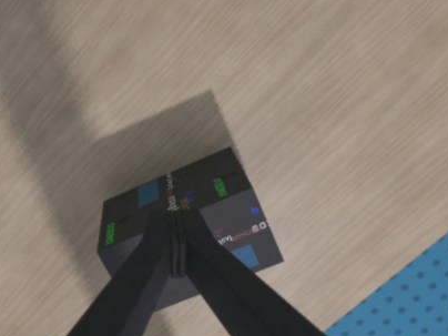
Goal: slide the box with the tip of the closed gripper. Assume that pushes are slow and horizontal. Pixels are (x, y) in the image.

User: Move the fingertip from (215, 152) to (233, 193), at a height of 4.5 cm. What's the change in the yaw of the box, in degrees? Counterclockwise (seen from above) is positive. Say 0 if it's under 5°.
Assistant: -18
